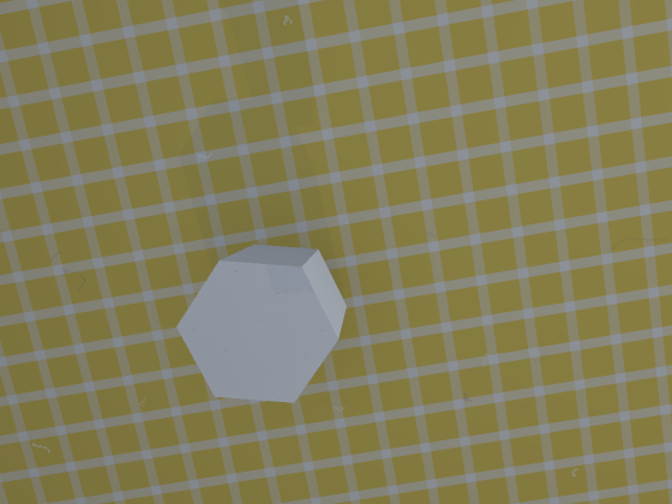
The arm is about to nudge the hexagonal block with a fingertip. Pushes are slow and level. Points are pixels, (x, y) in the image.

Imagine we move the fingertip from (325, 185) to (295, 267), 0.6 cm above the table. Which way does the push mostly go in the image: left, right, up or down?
down

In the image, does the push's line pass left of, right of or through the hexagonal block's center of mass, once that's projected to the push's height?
Through it

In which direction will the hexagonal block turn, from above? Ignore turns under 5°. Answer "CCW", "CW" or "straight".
straight
